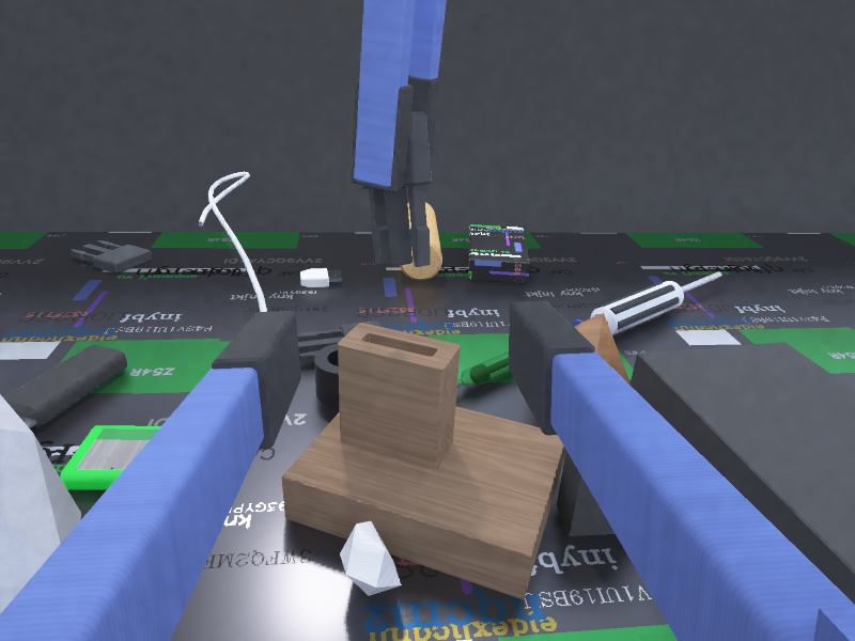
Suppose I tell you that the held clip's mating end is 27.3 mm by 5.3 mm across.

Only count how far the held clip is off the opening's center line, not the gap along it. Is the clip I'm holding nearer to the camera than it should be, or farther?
It's farther than it should be.
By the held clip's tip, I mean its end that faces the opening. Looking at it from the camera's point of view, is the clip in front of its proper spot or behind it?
behind
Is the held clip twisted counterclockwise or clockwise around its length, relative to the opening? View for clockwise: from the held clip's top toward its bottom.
Clockwise
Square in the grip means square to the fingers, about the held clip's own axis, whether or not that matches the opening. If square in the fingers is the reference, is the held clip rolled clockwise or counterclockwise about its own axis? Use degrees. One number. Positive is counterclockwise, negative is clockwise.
-26.2
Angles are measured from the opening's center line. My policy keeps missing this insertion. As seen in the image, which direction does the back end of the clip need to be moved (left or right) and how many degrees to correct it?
Right, 6.6 degrees
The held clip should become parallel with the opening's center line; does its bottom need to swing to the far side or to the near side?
Far side
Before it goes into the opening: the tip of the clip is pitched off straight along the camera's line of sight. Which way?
Toward the lens
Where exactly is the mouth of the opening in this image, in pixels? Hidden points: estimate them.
(399, 344)
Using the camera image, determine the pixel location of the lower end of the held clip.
(402, 264)
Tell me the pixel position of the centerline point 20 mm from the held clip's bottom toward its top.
(396, 206)
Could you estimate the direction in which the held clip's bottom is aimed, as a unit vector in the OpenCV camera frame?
[0.08, 0.97, 0.22]
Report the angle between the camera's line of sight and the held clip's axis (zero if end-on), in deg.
82.4°
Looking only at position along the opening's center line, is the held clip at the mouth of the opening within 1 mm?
No
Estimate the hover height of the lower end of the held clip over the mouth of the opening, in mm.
28.8 mm
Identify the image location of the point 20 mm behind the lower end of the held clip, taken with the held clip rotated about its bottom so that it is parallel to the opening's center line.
(403, 209)
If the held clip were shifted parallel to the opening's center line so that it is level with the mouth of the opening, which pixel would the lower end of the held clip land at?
(400, 335)
